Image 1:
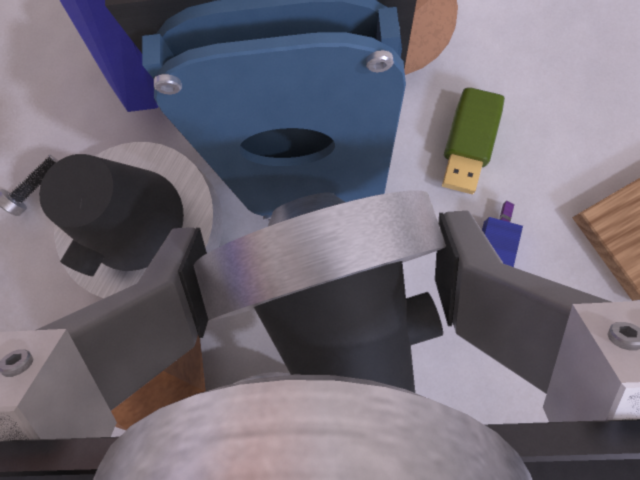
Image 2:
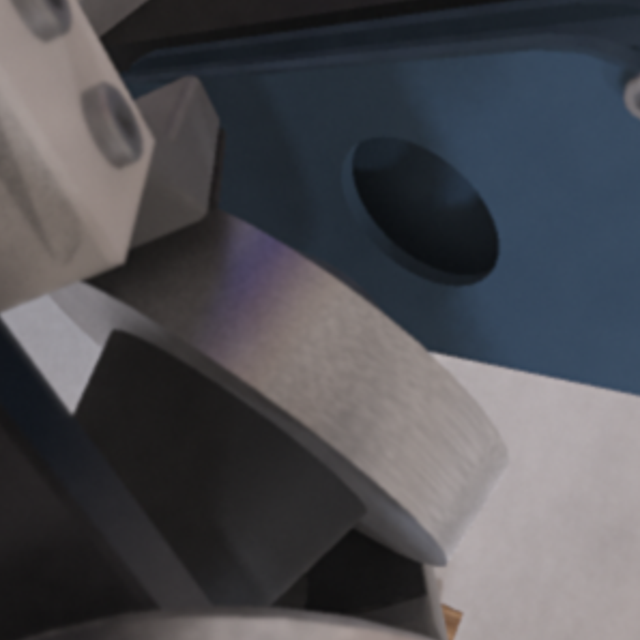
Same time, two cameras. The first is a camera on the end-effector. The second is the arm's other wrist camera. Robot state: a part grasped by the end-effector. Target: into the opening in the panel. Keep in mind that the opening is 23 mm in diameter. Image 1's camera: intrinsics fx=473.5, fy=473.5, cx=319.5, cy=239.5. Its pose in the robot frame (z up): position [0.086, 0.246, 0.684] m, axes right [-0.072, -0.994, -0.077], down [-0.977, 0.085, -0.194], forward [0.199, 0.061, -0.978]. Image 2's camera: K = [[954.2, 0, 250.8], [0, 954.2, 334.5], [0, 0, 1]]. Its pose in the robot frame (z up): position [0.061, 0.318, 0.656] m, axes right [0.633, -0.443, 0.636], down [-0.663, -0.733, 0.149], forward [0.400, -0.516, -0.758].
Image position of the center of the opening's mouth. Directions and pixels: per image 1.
[287, 148]
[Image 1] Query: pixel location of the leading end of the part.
[303, 204]
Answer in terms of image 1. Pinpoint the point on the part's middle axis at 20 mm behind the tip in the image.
[327, 282]
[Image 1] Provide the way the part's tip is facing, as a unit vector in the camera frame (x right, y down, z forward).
[-0.30, -0.95, 0.12]
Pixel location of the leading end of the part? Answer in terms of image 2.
[332, 289]
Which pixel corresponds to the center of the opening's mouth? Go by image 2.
[416, 215]
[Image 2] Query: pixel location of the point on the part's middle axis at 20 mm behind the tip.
[238, 420]
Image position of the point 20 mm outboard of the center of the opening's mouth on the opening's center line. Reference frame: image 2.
[318, 321]
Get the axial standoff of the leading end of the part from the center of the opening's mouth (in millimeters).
12.4
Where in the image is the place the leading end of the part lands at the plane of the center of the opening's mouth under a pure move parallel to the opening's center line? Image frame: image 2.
[389, 227]
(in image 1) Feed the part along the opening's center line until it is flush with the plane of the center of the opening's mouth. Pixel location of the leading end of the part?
[300, 156]
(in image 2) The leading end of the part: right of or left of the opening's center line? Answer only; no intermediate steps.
Left
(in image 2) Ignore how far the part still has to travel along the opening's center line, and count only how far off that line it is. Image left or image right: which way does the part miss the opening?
Image left
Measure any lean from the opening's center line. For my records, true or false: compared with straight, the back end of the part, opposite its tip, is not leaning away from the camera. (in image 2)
False
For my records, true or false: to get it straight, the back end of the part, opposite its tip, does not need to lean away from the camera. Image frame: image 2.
True
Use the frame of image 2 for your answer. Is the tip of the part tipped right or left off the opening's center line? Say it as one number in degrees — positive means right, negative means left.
-7.1
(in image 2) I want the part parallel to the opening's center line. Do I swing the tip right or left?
Right
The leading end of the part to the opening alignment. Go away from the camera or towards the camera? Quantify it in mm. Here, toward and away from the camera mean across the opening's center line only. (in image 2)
6.0 mm towards
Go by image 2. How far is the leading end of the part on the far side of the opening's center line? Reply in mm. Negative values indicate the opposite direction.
6.0
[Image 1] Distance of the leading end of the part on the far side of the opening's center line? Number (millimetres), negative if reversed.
5.4
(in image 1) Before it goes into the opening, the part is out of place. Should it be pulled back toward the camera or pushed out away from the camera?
Pulled back
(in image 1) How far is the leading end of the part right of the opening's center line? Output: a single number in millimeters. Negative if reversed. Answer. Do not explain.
3.0
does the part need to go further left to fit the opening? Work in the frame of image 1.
yes
